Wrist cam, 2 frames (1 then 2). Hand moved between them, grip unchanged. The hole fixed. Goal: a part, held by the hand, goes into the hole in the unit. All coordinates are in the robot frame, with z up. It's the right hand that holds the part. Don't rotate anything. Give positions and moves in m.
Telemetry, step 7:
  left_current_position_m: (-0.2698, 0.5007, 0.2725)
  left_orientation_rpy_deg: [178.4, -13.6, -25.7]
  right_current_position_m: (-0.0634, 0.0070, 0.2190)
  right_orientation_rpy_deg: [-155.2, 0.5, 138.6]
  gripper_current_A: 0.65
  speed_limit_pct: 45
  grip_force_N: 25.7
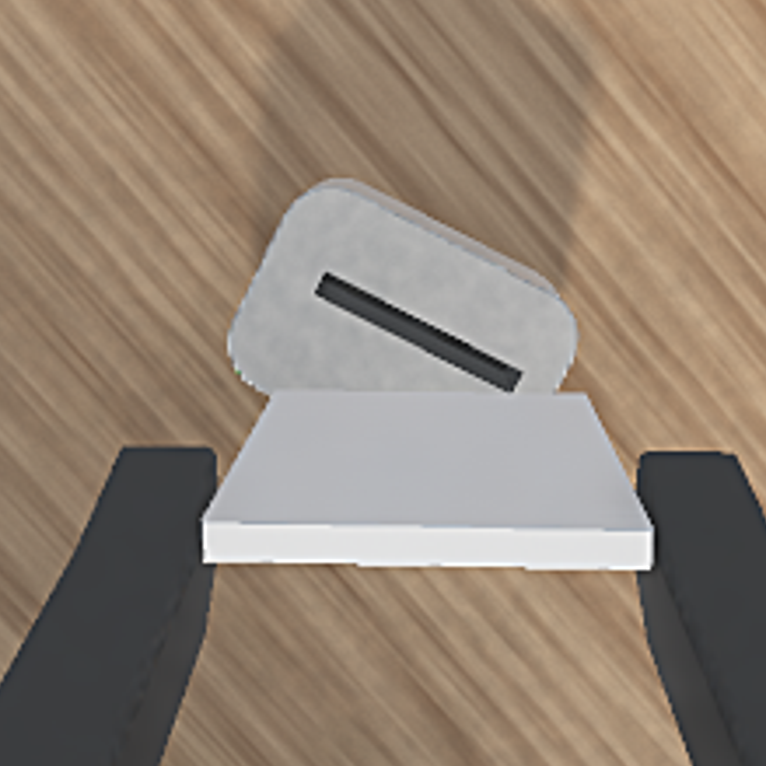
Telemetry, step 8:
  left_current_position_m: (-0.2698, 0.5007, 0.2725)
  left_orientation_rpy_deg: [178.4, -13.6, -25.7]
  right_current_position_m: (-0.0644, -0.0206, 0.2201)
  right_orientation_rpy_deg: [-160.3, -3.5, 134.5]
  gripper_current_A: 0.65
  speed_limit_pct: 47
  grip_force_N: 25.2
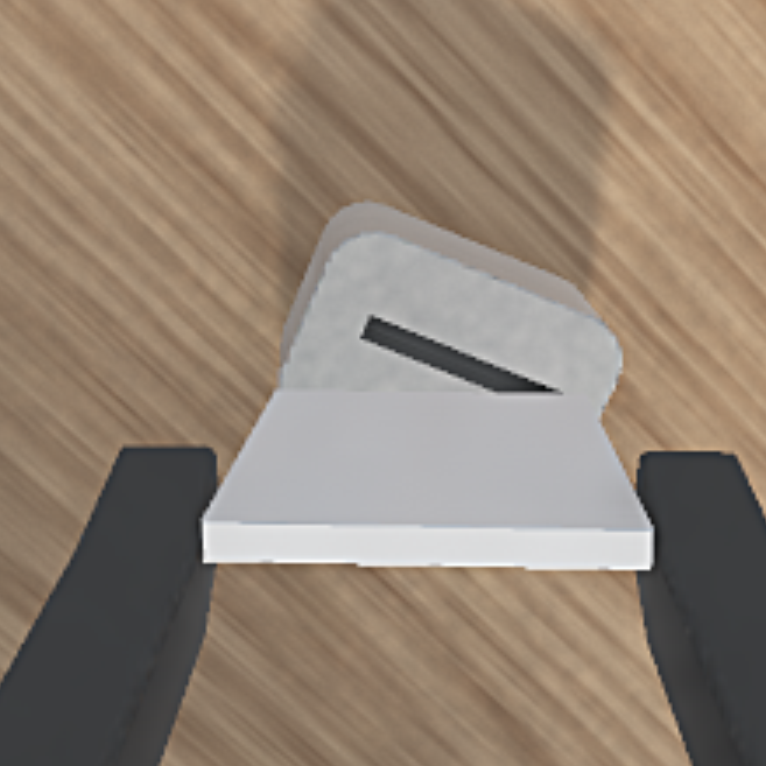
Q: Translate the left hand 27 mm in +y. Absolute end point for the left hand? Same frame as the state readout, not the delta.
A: (-0.2698, 0.5277, 0.2725)
